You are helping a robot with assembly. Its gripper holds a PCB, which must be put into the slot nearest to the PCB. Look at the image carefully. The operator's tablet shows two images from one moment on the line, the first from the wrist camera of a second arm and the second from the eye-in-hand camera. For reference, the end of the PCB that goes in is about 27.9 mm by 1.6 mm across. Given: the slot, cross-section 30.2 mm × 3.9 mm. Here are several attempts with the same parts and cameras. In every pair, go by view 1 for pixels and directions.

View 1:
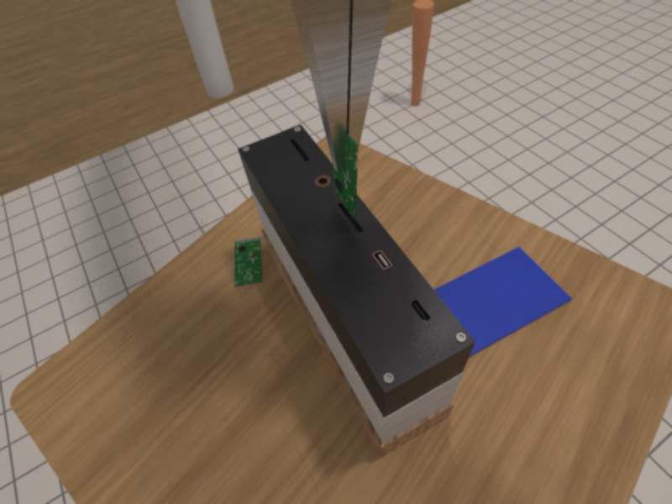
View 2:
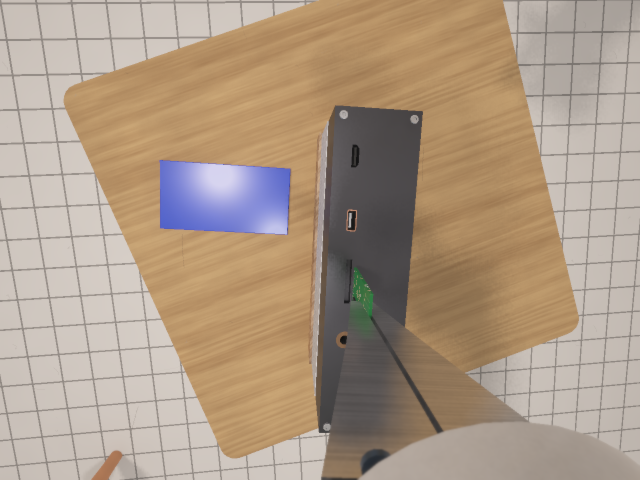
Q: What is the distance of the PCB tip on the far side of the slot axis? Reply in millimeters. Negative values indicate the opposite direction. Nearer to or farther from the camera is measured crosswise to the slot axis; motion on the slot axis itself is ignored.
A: 0.6

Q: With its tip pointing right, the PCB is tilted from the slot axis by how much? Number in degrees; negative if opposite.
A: -3

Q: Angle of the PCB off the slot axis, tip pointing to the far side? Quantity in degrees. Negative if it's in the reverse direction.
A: -1

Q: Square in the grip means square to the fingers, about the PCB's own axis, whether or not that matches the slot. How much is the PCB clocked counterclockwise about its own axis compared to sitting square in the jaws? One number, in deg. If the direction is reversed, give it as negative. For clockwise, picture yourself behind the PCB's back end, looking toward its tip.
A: 0
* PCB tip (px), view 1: (345, 205)
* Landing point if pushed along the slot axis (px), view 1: (346, 216)
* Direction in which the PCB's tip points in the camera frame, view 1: [0.03, 0.62, 0.79]
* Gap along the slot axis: 11.0 mm

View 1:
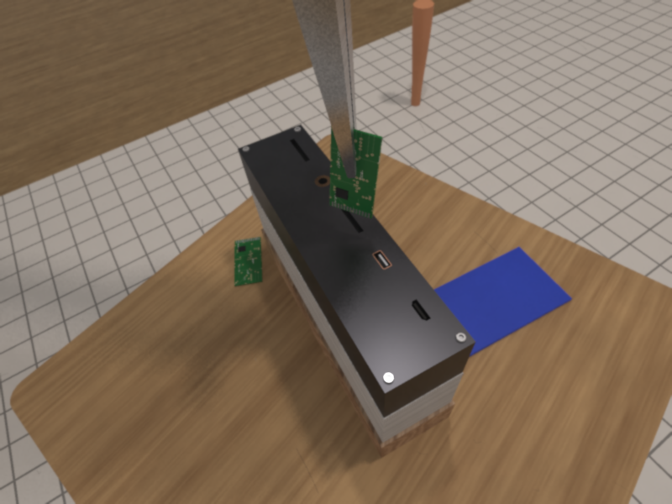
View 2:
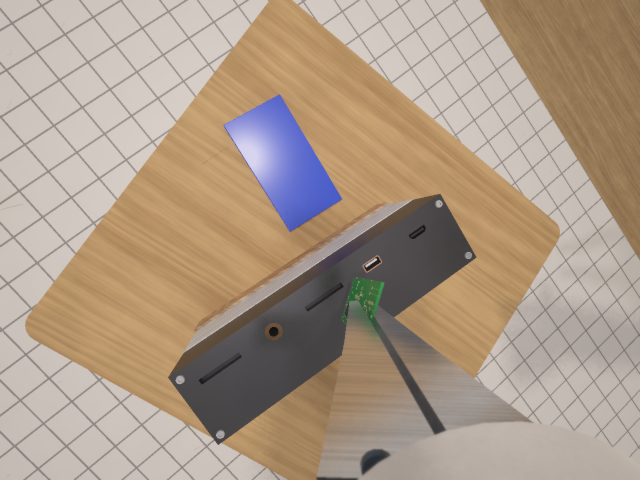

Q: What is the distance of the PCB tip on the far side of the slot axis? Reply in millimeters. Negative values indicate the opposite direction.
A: -12.1

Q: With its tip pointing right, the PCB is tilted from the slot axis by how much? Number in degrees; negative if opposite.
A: -6

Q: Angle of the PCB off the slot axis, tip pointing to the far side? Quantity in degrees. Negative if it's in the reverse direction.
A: -3

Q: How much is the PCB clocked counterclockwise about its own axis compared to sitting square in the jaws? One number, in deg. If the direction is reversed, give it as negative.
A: -15
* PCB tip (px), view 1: (350, 211)
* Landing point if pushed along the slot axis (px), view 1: (352, 230)
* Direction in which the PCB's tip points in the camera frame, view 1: [-0.03, 0.64, 0.76]
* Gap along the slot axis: 19.0 mm

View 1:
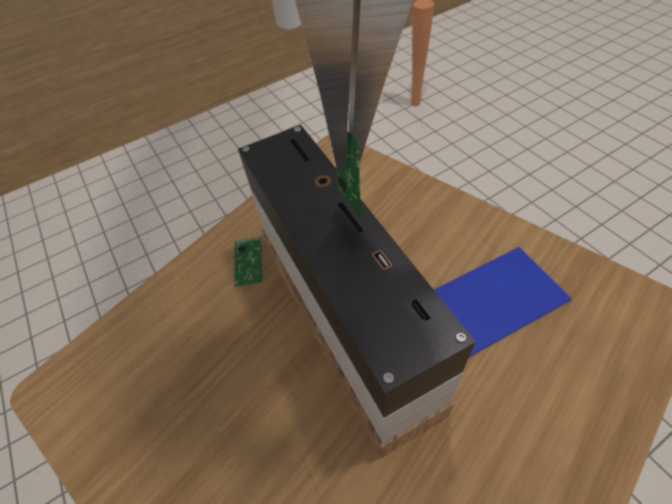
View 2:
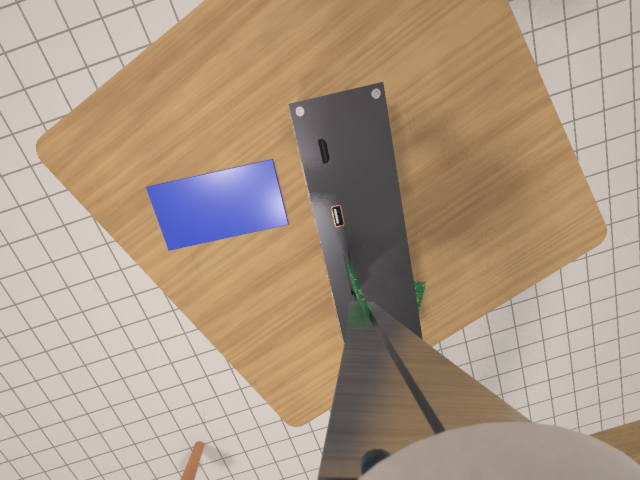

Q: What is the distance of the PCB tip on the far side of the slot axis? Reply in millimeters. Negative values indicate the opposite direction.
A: -0.1

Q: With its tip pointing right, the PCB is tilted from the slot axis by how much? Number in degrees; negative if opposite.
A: 0

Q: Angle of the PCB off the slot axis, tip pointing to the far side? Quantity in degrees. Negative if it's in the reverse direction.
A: 0

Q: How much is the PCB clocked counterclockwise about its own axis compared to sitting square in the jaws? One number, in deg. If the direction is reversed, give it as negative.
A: 16
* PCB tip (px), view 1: (349, 203)
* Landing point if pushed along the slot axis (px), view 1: (350, 217)
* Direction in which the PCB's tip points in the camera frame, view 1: [0.07, 0.60, 0.79]
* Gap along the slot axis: 13.2 mm
